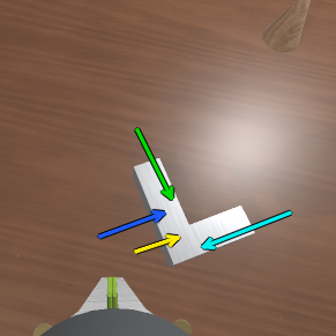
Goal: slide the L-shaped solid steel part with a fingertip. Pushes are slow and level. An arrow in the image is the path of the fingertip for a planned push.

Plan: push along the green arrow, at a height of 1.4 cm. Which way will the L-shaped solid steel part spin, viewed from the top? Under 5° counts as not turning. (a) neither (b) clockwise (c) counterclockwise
a

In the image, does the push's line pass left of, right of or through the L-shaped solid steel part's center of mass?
Through it

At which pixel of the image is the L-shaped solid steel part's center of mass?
(182, 218)

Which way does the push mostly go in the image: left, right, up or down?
down
